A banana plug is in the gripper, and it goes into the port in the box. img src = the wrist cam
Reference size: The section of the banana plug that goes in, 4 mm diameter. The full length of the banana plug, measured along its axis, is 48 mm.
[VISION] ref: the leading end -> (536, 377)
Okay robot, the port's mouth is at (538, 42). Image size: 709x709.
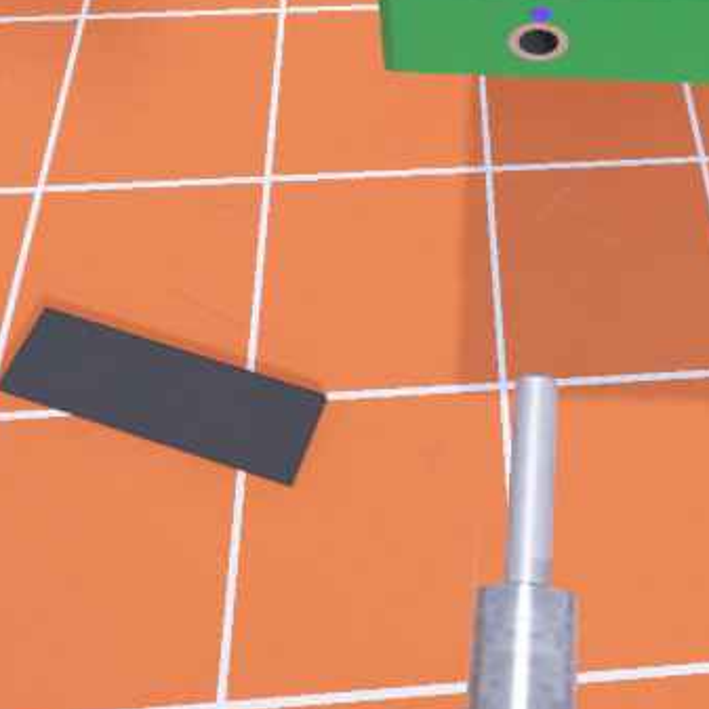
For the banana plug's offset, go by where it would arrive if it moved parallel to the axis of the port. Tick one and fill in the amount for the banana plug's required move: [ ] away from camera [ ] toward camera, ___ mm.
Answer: Toward camera, 4.0 mm
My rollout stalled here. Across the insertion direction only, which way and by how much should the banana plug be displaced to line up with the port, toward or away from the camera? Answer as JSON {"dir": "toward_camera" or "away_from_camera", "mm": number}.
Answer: {"dir": "toward_camera", "mm": 4.0}
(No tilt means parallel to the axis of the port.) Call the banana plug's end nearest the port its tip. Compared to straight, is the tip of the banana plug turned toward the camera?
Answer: Yes
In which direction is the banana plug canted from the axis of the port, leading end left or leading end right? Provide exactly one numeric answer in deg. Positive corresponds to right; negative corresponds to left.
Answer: 2
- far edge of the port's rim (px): (538, 54)
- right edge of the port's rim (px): (558, 42)
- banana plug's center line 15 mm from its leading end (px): (528, 555)
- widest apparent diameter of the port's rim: 41 px
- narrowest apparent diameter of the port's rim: 25 px
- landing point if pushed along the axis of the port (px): (538, 63)
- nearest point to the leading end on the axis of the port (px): (536, 360)
